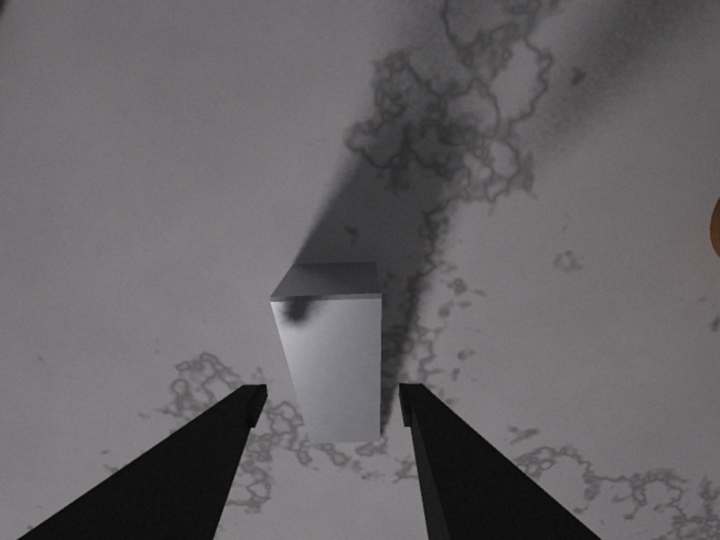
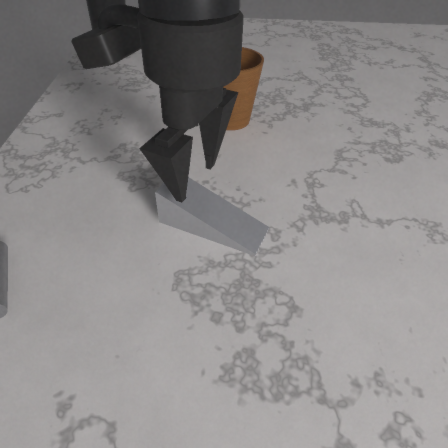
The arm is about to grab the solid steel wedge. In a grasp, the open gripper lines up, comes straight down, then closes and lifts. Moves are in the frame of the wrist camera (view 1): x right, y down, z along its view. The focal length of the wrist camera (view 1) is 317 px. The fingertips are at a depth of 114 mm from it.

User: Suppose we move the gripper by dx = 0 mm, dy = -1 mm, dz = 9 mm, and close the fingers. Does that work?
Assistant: No

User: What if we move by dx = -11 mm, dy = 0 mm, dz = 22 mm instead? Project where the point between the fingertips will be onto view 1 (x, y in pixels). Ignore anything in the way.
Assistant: (312, 369)

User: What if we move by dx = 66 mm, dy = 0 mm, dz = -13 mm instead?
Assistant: (537, 404)

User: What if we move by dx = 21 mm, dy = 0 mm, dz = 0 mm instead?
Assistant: (391, 389)

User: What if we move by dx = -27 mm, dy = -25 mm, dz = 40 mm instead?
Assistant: (284, 305)
